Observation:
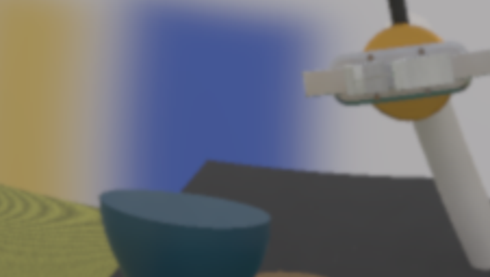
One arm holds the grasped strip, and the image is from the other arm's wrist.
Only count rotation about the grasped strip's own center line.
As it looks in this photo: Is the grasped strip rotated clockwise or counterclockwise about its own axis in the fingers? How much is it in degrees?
6° counterclockwise

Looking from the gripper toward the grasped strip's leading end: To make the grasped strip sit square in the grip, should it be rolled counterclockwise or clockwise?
Counterclockwise

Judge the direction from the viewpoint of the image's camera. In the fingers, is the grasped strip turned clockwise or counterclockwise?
Counterclockwise
